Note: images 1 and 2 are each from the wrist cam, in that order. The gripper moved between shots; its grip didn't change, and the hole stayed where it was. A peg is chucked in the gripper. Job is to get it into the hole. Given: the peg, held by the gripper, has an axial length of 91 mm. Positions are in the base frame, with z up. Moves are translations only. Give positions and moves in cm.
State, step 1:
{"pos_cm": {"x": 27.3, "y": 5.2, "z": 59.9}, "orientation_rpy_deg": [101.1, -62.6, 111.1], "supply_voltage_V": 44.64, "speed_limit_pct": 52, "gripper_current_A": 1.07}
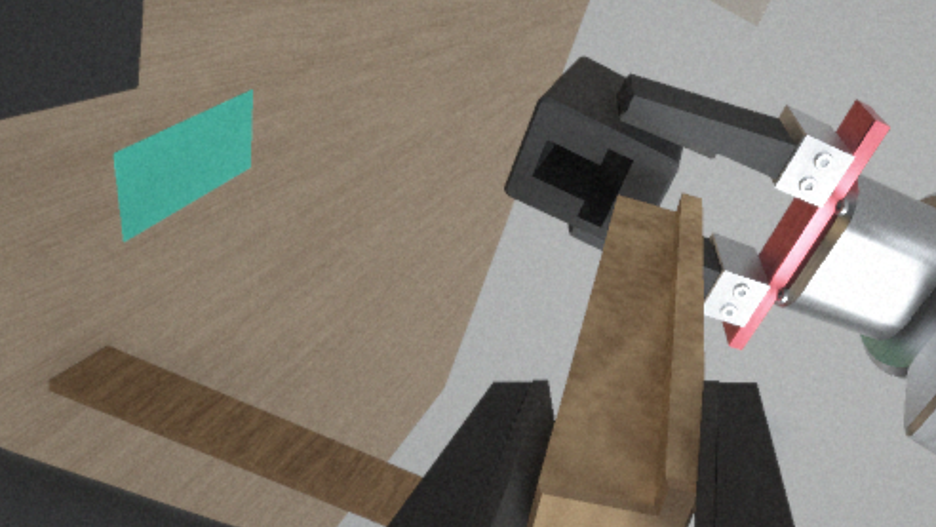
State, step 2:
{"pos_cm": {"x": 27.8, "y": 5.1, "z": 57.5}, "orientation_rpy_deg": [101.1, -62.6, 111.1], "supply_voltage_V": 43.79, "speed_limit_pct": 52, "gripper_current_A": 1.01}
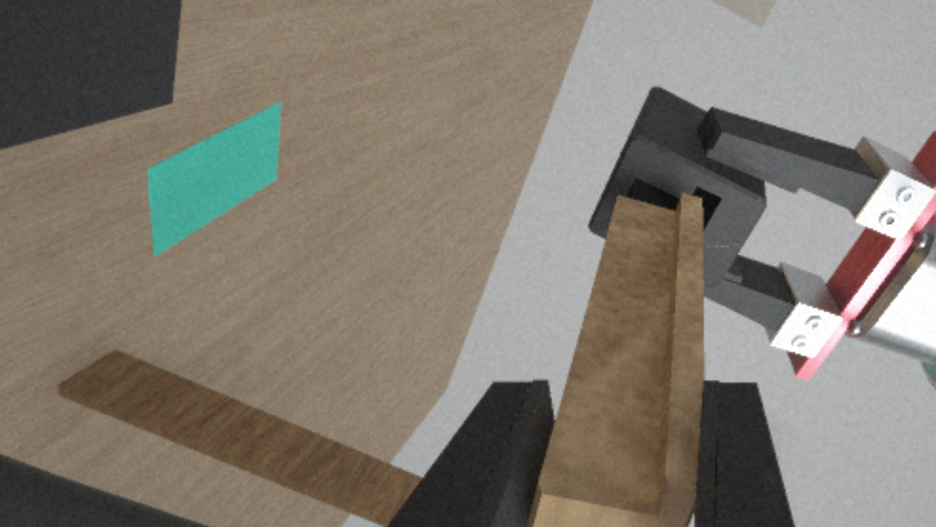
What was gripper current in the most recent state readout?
1.01 A
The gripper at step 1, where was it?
{"x": 27.3, "y": 5.2, "z": 59.9}
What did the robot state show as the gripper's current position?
{"x": 27.8, "y": 5.1, "z": 57.5}
